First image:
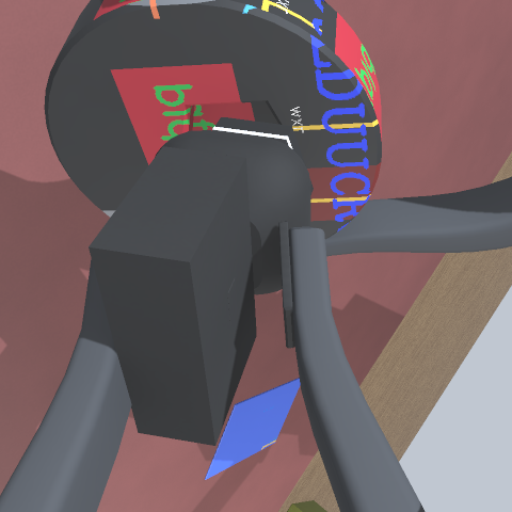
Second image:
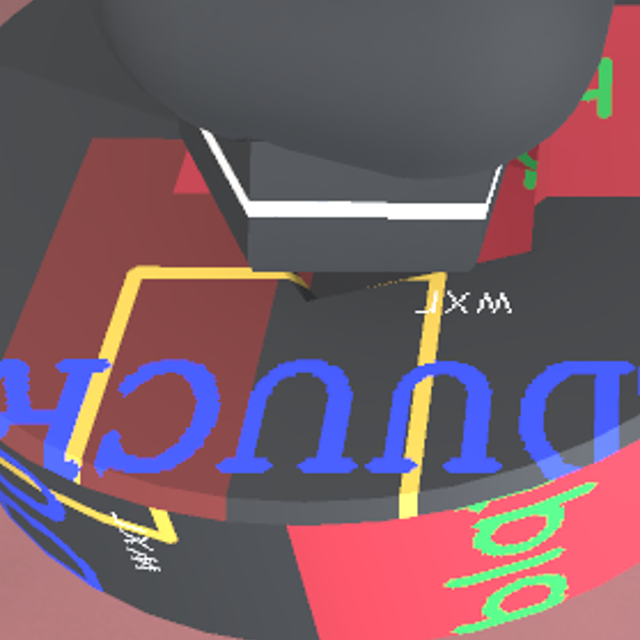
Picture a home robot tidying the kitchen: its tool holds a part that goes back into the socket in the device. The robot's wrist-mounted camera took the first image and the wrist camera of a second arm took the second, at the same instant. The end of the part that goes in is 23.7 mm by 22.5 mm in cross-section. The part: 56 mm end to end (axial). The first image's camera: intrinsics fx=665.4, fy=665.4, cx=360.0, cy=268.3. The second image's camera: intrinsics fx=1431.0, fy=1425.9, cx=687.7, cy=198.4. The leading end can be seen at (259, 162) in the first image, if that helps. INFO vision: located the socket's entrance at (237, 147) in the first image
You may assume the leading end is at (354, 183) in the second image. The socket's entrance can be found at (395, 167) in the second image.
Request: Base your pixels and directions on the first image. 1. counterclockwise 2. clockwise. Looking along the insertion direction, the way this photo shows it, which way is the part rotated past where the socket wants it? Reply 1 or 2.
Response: 2
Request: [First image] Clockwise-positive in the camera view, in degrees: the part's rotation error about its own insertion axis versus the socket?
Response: 7°
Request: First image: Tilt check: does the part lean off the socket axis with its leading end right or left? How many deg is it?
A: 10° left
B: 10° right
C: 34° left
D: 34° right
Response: B
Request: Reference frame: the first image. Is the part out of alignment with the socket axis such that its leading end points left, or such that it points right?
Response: right
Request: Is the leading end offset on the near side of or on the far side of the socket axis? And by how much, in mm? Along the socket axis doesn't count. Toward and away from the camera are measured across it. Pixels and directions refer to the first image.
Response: 0.5 mm to the far side
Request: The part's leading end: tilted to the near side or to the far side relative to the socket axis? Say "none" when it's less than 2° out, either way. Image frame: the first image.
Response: far side
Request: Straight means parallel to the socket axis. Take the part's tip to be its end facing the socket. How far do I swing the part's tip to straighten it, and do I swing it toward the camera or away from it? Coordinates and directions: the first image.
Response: 7°, toward the camera
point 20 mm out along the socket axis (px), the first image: (224, 215)
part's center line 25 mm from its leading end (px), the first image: (223, 234)
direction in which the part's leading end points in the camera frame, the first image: [0.15, -0.64, 0.75]
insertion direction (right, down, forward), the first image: [0.01, -0.76, 0.64]
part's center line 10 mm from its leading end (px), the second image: (364, 65)
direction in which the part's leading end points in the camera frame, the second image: [-0.20, 0.79, 0.58]
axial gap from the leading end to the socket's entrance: 2.7 mm
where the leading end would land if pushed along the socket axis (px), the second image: (359, 210)
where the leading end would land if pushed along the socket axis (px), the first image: (261, 154)
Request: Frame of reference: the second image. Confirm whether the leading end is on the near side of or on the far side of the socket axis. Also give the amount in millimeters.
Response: 4.0 mm to the near side
